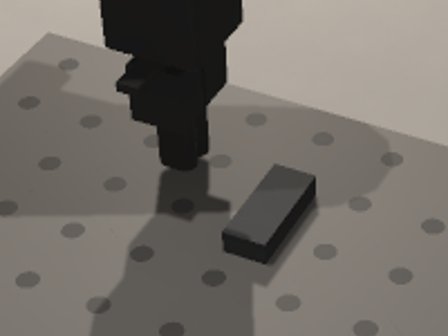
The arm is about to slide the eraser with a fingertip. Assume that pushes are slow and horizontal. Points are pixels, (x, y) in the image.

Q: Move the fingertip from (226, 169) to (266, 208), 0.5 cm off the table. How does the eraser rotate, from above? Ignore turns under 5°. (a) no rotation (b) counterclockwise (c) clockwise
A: c
